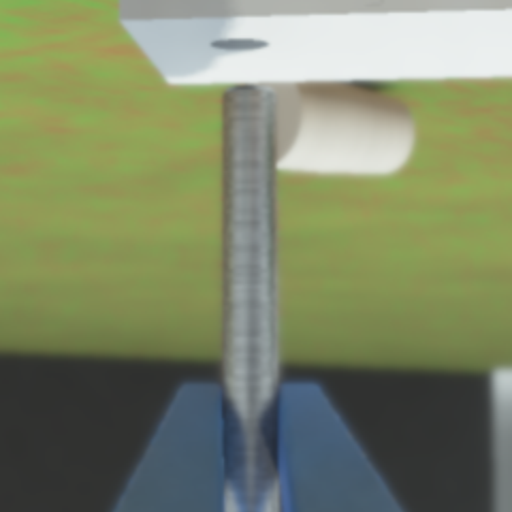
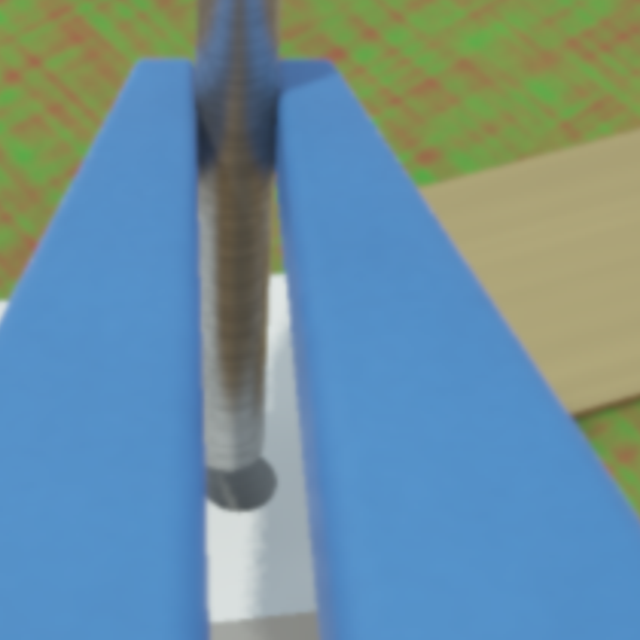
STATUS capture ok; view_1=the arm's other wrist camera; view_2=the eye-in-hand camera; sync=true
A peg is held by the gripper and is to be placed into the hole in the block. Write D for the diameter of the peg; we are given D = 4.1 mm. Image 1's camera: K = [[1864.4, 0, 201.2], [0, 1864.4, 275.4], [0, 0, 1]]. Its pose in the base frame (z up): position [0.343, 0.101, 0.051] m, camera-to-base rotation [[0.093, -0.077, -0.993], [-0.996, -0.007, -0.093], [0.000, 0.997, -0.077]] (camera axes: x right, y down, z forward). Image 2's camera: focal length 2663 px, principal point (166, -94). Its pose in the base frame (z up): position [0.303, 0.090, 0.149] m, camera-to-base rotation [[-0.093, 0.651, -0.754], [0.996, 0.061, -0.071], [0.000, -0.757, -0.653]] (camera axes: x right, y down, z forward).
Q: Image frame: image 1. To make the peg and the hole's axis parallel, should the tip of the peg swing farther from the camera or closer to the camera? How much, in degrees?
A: 0°
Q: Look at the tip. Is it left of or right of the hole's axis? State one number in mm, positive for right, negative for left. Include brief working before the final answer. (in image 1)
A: Tip at (249, 88), hole at (240, 44)
Gap along the axis ≈ 3.3 mm
Pushed straight in, it lands at (249, 44)
Its miss has a component of 9.3 px right
Scale that way ≈ 13.63 px/mm
Offset = 9.3 / 13.63 = 0.7 mm
So: 0.7
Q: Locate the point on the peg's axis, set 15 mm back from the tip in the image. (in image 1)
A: (249, 292)
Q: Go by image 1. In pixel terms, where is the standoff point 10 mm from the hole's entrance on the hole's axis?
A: (240, 179)
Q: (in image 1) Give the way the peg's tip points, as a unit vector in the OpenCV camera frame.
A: [0.00, -1.00, 0.08]
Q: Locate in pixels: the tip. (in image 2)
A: (228, 445)
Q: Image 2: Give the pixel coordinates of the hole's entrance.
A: (239, 481)
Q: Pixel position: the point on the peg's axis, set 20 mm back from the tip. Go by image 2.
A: (233, 204)
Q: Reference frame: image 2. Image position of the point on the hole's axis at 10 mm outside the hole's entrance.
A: (242, 369)
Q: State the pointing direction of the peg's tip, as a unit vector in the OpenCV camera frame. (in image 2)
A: [0.00, 0.76, 0.65]
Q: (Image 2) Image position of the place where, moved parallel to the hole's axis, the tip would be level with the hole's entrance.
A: (227, 481)
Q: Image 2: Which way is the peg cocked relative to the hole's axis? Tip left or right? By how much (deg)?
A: 0°
